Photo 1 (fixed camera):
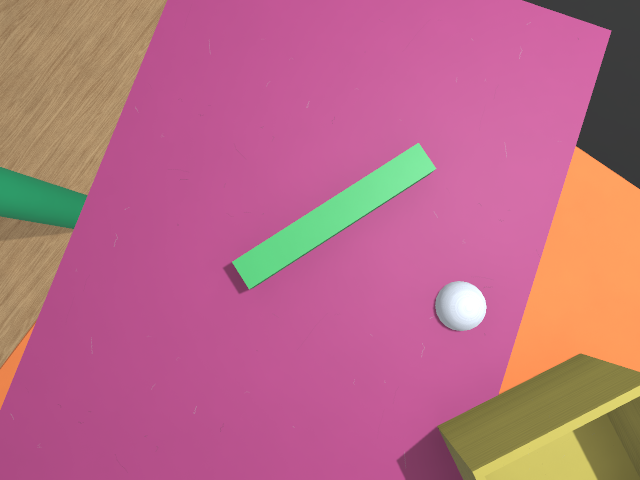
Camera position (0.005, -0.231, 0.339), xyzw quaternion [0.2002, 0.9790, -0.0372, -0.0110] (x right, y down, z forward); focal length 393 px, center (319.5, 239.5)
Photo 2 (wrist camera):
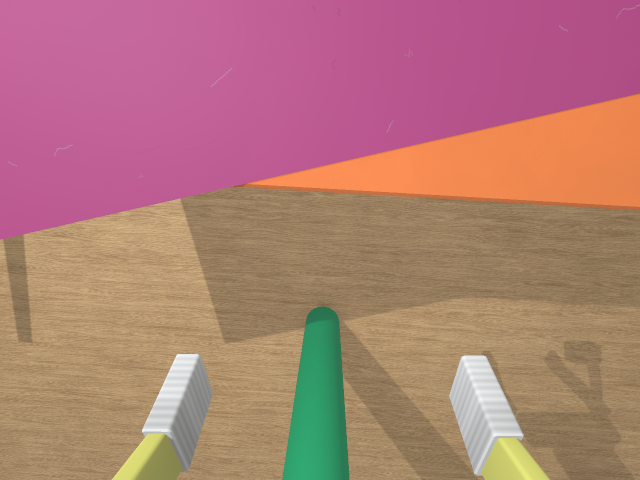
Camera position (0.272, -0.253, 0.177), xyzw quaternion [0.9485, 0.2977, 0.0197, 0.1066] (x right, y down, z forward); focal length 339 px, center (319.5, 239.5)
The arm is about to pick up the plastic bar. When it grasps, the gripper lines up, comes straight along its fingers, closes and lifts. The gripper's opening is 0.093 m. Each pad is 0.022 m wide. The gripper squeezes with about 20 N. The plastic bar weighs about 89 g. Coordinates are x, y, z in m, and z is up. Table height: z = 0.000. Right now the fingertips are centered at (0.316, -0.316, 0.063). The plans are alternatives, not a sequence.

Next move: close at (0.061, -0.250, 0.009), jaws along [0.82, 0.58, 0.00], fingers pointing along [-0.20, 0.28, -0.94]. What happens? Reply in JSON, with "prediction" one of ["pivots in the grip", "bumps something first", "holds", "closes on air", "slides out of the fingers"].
{"prediction": "bumps something first"}

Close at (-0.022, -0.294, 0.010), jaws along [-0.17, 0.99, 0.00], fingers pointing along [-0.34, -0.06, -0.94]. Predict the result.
It's held firmly, and lifts cleanly.

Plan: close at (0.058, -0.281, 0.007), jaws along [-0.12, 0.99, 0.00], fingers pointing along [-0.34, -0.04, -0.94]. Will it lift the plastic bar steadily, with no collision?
Yes.

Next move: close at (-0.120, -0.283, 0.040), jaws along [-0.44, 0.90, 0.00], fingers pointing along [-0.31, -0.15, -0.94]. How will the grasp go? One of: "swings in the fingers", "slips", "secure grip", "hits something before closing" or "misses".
misses

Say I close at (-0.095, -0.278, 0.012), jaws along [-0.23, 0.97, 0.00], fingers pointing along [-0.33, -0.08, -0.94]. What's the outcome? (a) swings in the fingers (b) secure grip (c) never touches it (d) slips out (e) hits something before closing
b

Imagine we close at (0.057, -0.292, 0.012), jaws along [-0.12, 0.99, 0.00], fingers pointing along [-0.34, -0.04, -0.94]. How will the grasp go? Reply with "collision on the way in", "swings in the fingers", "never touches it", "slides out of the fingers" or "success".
collision on the way in

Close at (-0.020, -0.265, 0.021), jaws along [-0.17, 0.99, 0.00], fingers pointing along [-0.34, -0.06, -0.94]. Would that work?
Yes.

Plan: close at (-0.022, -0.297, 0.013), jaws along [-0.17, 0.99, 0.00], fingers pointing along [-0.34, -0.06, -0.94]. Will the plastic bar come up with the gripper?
Yes.

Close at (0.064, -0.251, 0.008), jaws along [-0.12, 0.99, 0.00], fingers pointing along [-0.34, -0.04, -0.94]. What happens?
It's held firmly, and lifts cleanly.
